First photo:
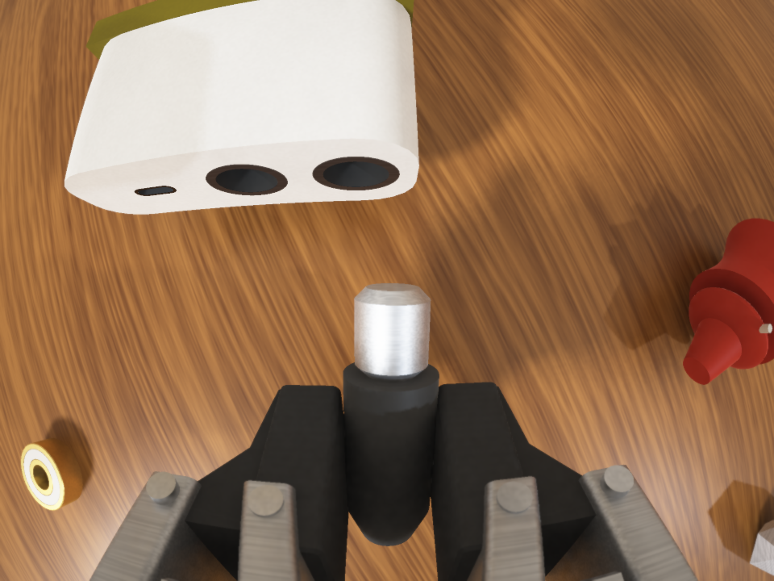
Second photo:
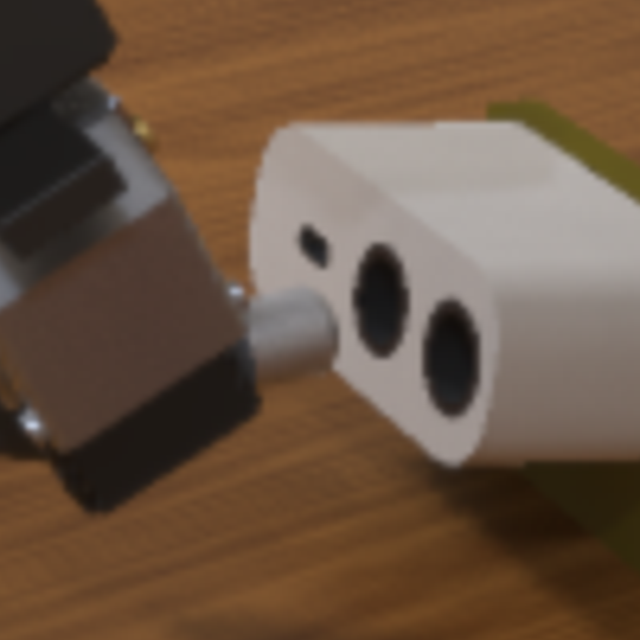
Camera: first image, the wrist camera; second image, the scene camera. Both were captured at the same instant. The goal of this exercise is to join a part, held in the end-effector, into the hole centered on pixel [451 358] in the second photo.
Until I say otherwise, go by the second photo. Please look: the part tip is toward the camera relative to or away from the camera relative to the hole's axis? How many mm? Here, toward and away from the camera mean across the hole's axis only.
Toward, 9 mm
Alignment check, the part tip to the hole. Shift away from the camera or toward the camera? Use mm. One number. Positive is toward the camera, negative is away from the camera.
-9
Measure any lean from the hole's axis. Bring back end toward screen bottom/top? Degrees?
Toward screen top, 14°
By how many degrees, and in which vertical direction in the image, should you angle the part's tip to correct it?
14° down
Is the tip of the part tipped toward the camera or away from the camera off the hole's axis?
Toward
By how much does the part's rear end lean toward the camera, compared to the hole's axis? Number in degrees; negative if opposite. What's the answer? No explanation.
-8
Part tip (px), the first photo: [392, 286]
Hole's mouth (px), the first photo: [356, 175]
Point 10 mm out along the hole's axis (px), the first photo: [355, 226]
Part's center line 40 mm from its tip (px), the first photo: [388, 498]
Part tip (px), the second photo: [327, 324]
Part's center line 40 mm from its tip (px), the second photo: [35, 402]
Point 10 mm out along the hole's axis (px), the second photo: [381, 360]
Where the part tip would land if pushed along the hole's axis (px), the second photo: [483, 321]
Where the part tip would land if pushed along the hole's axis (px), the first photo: [390, 156]
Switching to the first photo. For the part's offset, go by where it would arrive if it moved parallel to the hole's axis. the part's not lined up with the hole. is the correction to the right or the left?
to the left
